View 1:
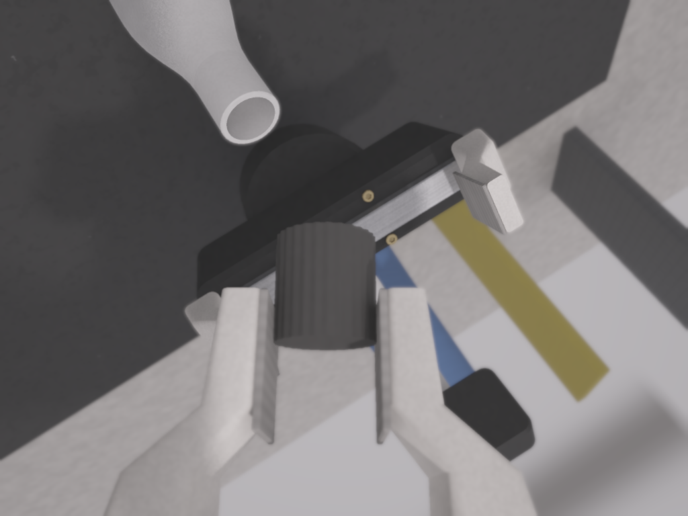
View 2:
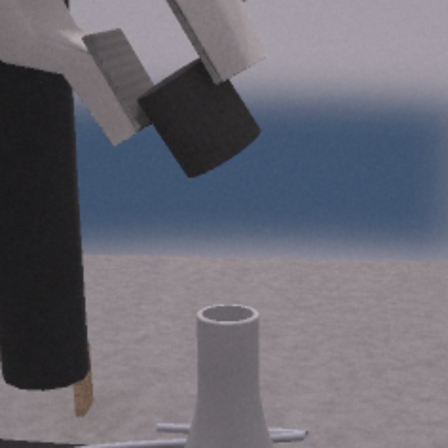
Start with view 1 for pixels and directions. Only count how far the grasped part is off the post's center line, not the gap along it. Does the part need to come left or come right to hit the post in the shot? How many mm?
Right, 0.9 mm
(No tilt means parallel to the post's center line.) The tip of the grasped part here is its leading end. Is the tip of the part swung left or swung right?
It's swung right.
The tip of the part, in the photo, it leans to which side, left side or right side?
right
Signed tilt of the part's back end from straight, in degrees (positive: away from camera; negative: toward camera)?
+7°
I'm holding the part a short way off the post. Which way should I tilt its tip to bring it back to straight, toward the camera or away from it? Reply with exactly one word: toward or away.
away
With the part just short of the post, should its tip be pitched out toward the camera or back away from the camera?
Back away from the camera
